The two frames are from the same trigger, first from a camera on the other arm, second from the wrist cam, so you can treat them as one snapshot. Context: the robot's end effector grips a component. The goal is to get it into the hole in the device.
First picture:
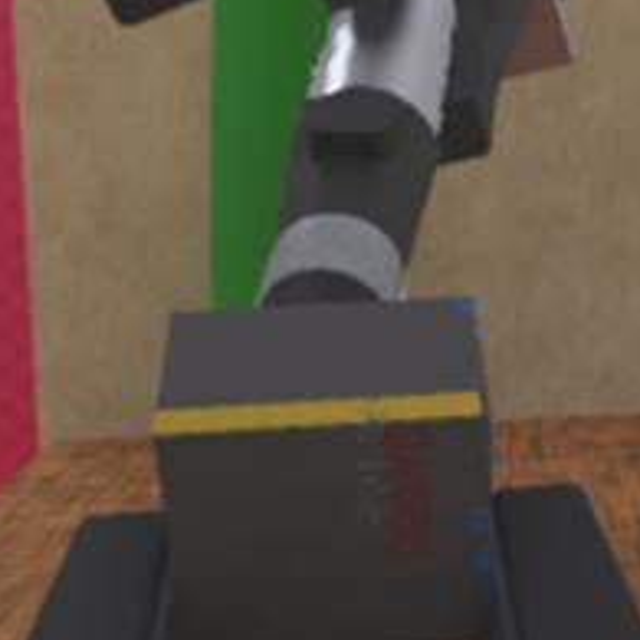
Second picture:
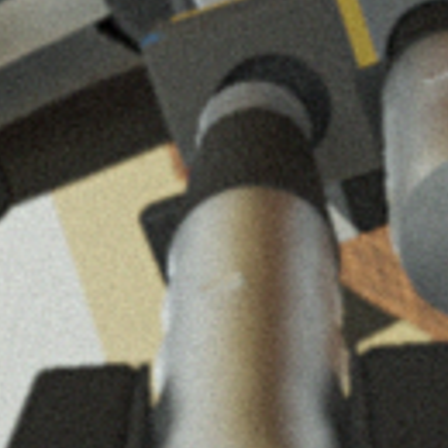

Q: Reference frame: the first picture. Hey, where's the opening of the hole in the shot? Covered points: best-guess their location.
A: (339,420)
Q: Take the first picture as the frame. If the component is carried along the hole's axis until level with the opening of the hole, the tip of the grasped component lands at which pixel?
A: (324,412)
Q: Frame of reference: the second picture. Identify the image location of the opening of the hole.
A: (272,111)
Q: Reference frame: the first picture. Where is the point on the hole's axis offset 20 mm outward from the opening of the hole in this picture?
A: (337,289)
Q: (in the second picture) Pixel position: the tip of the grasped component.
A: (254,131)
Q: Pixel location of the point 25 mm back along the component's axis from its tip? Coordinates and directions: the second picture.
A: (253,223)
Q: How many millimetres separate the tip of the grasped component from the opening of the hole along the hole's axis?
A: 13 mm
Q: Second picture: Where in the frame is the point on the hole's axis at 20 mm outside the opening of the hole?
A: (262,155)
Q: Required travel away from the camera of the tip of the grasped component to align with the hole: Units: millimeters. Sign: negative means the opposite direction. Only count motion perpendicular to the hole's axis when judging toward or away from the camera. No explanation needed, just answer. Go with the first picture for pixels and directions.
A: +1
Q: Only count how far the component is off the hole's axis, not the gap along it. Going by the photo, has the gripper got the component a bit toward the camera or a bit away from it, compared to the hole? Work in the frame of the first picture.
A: A bit toward the camera, 1 mm.
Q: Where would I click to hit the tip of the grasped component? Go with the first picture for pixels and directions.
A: (324,323)
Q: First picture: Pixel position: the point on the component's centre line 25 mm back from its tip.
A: (354,192)
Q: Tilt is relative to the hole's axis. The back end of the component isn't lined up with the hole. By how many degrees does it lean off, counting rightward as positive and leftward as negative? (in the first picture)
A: +8°
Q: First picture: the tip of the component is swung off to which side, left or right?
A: left
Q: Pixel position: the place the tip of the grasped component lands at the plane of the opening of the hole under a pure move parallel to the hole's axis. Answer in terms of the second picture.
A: (261,104)
